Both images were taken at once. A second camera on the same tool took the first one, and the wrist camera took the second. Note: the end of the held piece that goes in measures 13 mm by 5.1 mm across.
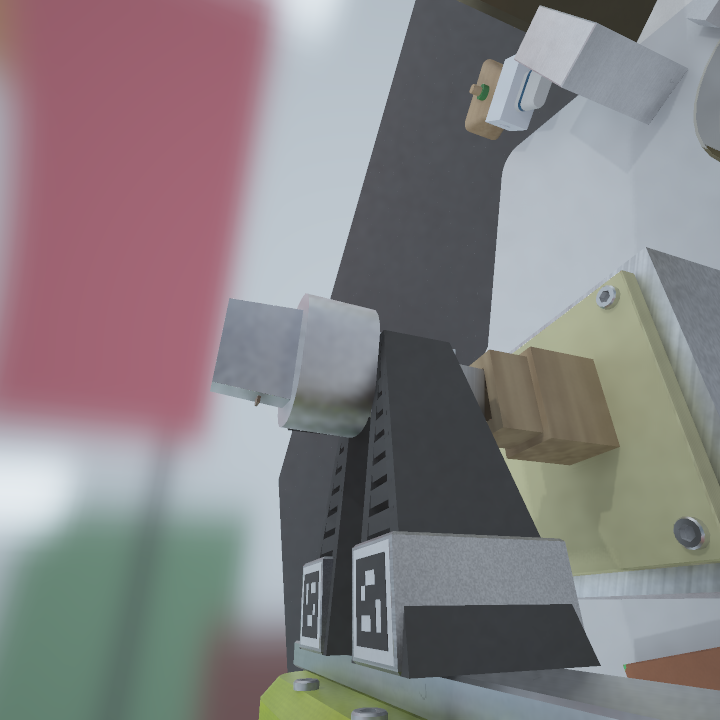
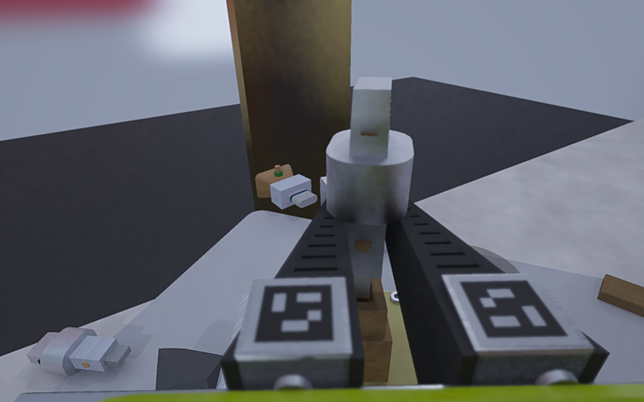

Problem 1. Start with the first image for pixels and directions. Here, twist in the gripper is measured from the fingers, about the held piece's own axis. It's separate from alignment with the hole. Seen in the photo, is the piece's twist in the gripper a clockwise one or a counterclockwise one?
It's a clockwise twist.

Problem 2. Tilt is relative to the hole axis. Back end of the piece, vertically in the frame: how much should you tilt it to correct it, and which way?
2°, down

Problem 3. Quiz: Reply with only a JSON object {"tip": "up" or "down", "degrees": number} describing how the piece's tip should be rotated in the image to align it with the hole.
{"tip": "up", "degrees": 2}

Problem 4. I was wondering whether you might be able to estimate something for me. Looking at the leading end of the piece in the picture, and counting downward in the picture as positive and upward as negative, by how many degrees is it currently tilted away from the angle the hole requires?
+2°

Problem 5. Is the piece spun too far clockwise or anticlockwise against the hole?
clockwise
